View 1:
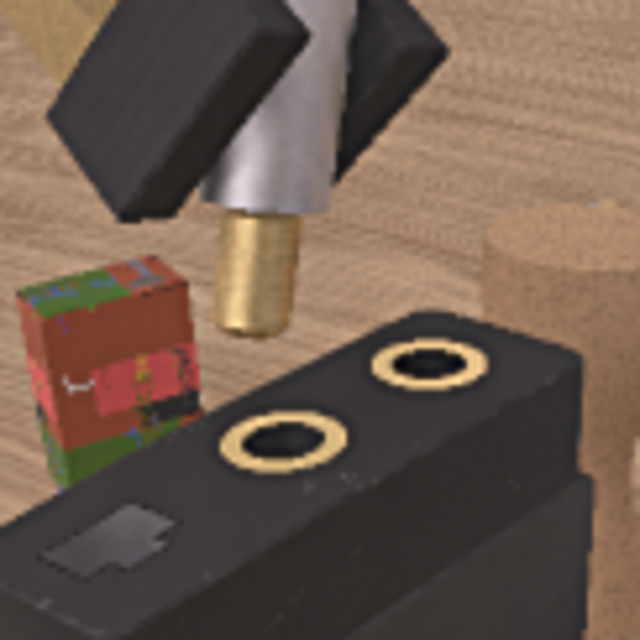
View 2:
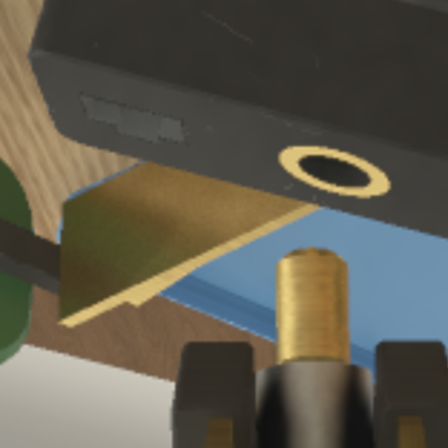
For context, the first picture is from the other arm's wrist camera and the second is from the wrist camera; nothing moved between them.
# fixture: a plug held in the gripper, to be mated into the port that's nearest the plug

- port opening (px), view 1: (283, 441)
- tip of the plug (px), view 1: (249, 333)
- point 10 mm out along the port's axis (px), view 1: (275, 357)
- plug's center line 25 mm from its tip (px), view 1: (276, 99)
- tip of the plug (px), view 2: (311, 255)
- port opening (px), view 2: (334, 171)
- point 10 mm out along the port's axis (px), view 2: (313, 250)
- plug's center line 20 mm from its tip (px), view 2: (314, 428)
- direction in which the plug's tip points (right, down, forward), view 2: [-0.02, -0.99, 0.15]
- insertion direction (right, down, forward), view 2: [0.24, -0.96, 0.15]
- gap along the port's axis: 11.8 mm
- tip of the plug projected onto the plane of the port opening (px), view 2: (337, 160)
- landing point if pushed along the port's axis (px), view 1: (259, 431)

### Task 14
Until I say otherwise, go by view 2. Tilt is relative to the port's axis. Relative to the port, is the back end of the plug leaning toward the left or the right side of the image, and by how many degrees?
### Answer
Toward the right side, 15 degrees

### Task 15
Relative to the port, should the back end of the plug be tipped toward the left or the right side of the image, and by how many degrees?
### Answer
Toward the left side, 15 degrees

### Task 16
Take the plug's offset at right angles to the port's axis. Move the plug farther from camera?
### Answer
Yes
